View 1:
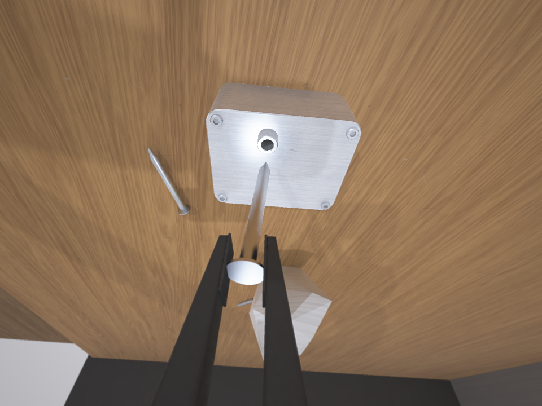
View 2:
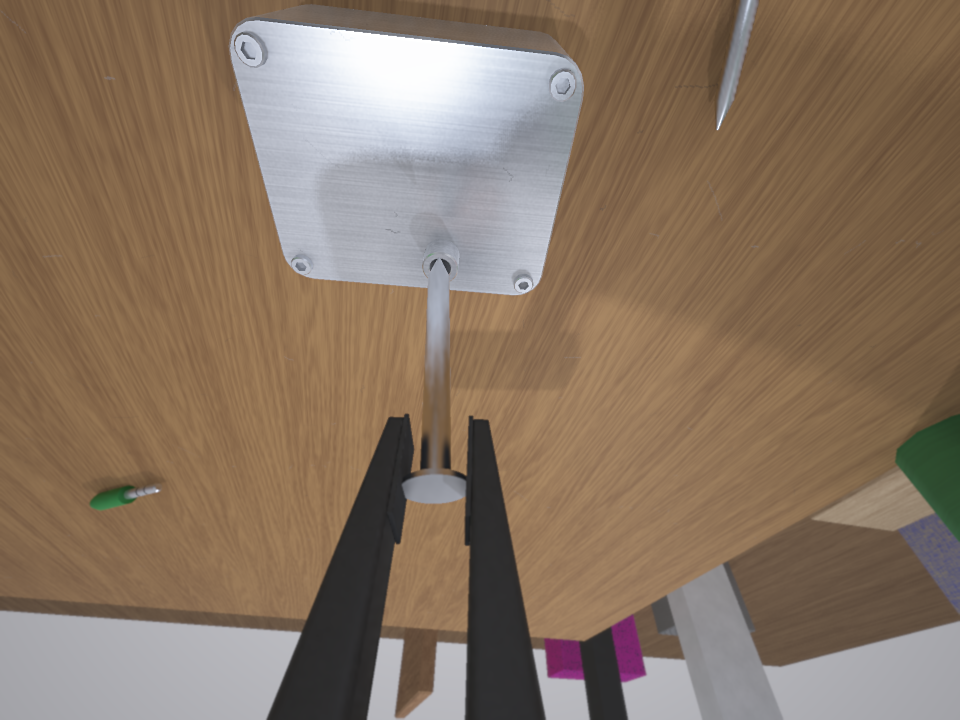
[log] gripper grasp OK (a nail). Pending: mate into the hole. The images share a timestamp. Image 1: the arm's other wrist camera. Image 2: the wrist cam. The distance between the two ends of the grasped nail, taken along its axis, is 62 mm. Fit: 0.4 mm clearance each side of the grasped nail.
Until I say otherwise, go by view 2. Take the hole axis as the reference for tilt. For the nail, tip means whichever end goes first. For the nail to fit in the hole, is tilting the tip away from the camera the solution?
Yes
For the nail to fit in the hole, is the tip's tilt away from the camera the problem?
No
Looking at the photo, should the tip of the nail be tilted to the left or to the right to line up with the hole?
To the right.
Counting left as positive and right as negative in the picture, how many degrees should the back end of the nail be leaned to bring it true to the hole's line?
5°
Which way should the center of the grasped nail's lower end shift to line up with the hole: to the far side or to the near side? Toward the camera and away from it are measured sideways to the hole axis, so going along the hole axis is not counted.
far side
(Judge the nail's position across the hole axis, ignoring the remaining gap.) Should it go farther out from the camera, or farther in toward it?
Farther out from the camera, 6 mm.
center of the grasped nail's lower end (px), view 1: [266, 162]
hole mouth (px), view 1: [267, 145]
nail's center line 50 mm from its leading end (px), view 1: [251, 240]
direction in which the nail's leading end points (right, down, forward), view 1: [0.08, -0.64, 0.77]
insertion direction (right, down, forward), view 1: [0.01, -0.71, 0.71]
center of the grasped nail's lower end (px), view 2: [439, 258]
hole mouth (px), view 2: [440, 268]
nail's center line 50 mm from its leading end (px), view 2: [436, 424]
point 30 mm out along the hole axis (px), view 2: [429, 339]
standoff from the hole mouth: 5 mm
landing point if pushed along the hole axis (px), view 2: [440, 248]
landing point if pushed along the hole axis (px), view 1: [266, 156]
